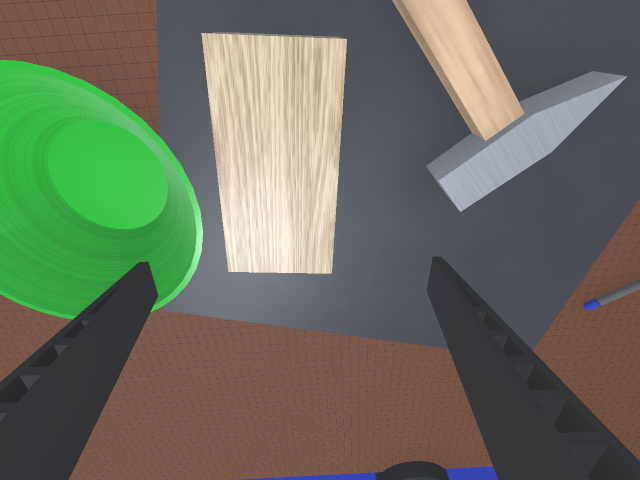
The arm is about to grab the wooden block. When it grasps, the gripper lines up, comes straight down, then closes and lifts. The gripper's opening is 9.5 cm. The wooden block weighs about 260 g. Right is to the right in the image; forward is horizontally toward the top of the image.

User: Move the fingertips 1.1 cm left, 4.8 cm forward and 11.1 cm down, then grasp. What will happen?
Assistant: It's held firmly, and lifts cleanly.

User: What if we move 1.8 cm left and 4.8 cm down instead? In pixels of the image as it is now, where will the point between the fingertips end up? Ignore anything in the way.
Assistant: [257, 215]

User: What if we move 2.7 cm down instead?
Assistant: [295, 237]

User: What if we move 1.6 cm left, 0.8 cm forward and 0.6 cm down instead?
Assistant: [245, 248]

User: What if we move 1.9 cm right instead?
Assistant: [346, 275]

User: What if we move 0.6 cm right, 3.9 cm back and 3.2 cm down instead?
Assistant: [312, 304]

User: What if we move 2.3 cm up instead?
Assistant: [288, 325]

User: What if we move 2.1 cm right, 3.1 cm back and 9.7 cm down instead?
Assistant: [335, 224]

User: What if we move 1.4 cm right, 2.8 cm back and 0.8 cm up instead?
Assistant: [334, 352]
